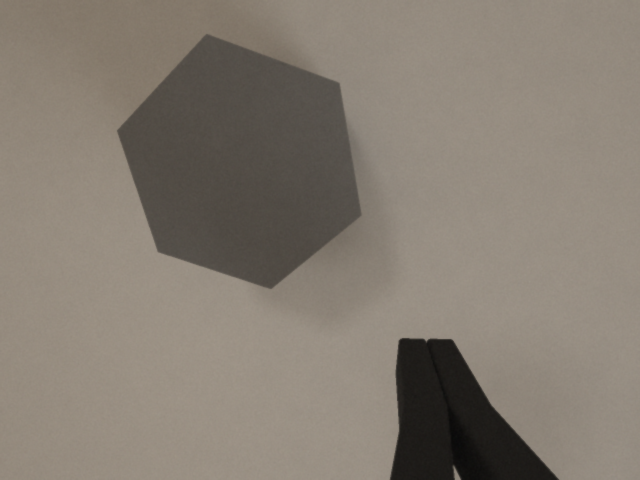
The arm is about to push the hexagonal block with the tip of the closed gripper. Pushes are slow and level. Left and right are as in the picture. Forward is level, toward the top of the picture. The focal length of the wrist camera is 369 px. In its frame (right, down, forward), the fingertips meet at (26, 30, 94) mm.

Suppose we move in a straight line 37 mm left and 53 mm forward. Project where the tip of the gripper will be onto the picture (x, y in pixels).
(273, 142)

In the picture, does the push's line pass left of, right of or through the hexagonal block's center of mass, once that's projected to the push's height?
Right of it

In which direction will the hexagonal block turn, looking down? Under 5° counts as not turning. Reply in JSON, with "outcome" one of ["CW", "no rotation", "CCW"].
{"outcome": "CCW"}
